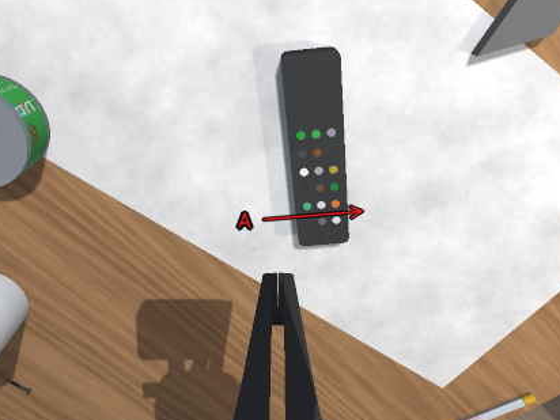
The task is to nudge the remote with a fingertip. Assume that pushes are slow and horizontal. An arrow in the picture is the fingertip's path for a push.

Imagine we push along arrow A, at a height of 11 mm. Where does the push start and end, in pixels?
From [263, 219] to [361, 211]

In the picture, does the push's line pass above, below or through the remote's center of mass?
Below it

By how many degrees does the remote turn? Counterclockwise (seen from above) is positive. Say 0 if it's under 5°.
34
